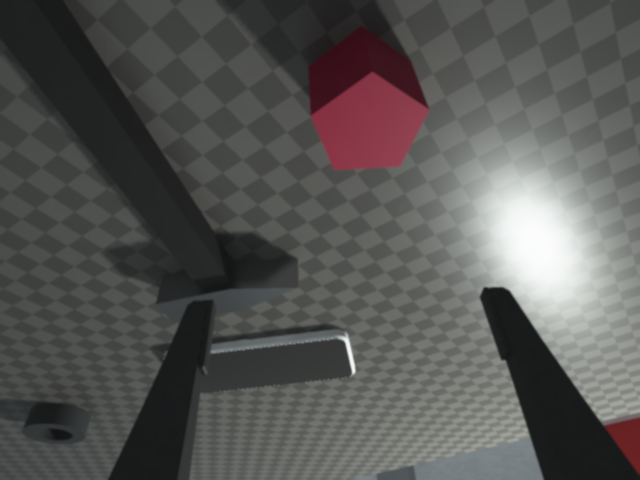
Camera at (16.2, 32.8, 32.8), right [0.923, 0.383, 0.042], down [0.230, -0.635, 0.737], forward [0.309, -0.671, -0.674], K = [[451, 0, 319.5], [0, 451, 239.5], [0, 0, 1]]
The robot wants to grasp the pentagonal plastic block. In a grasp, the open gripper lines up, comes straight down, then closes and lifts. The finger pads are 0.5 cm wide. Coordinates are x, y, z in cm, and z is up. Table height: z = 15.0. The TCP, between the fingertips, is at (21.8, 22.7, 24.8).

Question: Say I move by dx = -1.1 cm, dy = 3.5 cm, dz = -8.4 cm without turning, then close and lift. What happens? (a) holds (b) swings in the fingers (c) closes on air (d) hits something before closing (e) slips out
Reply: e

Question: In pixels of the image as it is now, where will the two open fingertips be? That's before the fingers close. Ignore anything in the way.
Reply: (234, 58) and (453, 50)

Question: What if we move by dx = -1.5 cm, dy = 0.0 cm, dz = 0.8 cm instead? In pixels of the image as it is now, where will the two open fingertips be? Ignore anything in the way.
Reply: (160, 317) and (447, 304)
